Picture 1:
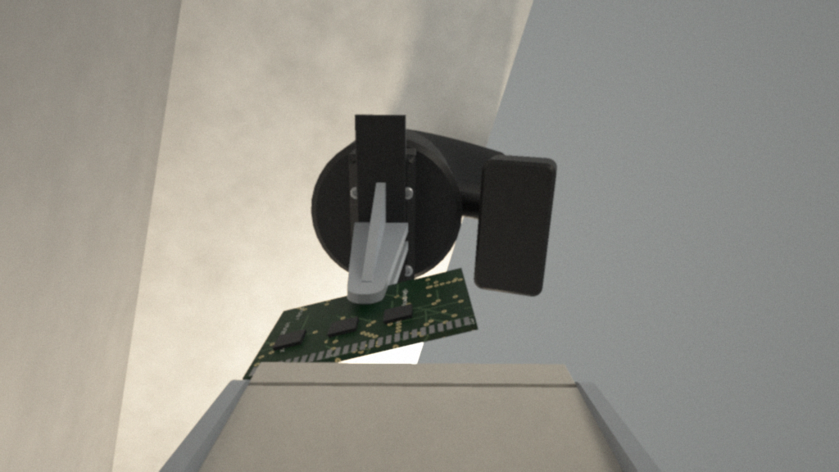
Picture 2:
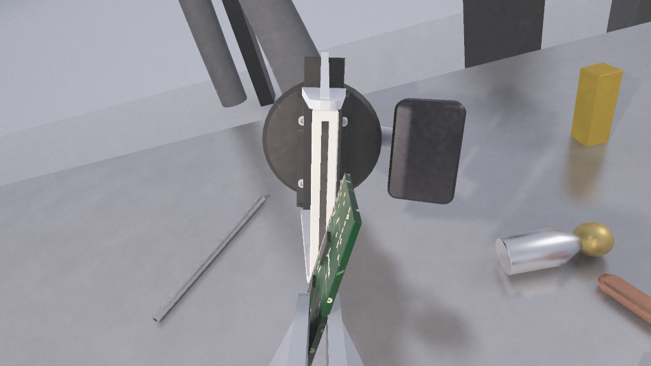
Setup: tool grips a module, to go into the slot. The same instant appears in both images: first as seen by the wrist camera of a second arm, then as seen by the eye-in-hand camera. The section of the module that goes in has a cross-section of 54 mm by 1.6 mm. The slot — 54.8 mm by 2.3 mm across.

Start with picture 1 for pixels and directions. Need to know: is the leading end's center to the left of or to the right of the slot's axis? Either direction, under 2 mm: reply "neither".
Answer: Left
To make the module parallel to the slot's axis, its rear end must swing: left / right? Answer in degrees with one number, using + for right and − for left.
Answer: 0
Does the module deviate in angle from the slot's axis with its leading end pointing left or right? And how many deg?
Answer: 0 degrees
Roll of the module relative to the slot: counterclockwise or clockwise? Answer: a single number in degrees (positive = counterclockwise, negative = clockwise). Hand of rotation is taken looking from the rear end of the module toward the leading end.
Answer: -15
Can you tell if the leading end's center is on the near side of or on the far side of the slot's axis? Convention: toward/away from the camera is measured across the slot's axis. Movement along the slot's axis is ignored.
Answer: Far side
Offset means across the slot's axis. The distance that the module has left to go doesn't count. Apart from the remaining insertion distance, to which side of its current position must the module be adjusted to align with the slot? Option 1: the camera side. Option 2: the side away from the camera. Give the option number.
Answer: 1
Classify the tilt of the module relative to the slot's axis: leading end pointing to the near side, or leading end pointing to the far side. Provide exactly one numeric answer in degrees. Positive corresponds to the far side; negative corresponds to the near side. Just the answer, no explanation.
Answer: 0
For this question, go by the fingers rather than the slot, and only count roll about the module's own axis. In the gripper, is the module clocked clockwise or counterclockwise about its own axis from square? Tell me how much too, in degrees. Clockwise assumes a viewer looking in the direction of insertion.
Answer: Clockwise, 15 degrees
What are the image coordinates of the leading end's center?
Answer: [358, 354]
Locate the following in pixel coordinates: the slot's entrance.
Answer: [413, 379]
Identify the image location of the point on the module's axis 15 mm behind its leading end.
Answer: [365, 323]
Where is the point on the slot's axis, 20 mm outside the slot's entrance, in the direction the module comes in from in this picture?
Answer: [413, 331]
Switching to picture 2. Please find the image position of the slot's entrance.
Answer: [323, 205]
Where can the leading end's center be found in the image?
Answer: [320, 254]
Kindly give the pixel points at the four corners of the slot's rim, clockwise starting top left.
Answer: [321, 121], [329, 121], [324, 279], [317, 279]
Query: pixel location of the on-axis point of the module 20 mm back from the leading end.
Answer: [319, 292]
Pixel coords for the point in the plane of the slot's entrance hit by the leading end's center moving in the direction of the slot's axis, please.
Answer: [320, 239]
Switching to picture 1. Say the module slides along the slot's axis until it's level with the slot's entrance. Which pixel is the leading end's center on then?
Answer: [352, 381]
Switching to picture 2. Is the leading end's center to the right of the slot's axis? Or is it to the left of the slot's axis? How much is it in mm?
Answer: Left, 0.8 mm
